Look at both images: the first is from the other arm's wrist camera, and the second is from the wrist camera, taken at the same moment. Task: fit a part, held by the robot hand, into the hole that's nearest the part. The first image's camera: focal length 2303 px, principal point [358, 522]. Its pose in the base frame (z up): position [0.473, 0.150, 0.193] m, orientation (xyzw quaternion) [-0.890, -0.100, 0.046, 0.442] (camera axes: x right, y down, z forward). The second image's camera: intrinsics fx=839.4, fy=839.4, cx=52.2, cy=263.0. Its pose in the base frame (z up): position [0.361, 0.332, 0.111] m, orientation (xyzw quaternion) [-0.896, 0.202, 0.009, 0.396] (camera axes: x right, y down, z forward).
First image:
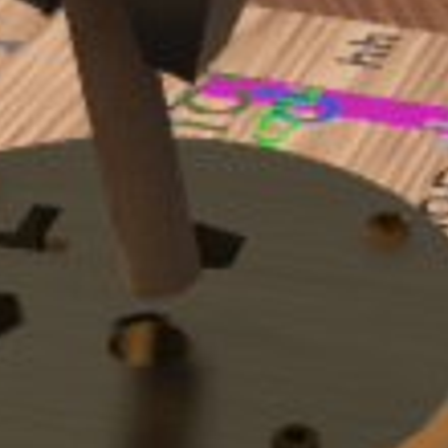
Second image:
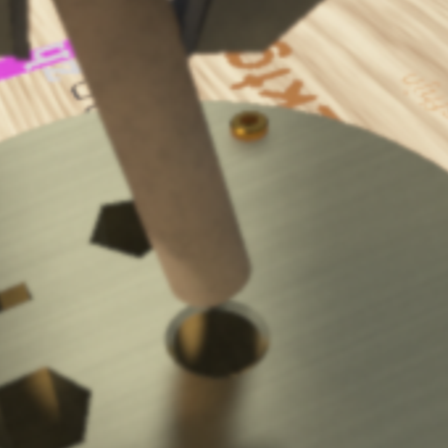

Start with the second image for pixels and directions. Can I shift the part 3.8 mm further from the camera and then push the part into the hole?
No. That move goes the wrong way. Tilt the part's top 11° to the right, pivoting on its tip. Move the part 3.8 mm nearer to the camera. Then slide it straight in.
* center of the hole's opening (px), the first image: [148, 338]
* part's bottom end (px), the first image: [165, 287]
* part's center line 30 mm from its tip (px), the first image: [118, 69]
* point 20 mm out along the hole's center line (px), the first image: [141, 203]
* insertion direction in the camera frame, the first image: [-0.01, 0.80, 0.60]
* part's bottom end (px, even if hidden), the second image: [212, 281]
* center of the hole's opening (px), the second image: [216, 337]
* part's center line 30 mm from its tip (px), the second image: [140, 81]
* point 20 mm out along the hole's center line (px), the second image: [208, 216]
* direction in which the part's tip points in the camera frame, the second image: [0.36, 0.67, 0.65]
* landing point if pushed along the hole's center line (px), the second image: [214, 314]
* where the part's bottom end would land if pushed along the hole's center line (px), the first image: [167, 326]

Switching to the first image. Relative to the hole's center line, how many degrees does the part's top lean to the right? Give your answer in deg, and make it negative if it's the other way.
-9

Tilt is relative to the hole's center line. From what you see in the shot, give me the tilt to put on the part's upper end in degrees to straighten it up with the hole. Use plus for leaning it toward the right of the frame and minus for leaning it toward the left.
9°

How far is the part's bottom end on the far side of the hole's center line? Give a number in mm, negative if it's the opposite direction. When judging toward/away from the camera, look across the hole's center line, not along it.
2.8

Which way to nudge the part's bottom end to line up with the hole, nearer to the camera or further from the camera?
nearer

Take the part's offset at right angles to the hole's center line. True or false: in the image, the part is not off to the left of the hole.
True

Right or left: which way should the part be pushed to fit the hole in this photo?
It should be pushed to the left.
